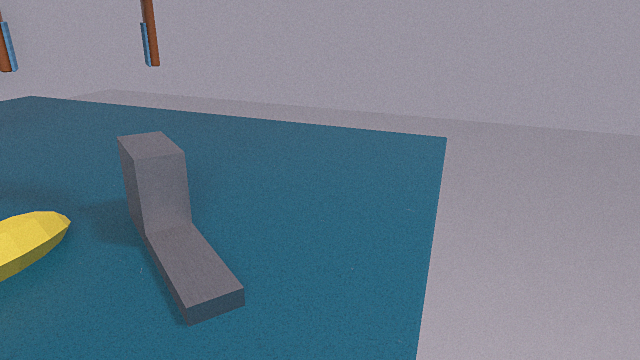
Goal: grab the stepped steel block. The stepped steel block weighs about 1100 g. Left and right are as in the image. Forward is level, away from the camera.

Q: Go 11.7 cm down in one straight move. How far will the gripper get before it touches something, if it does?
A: About 5.2 cm
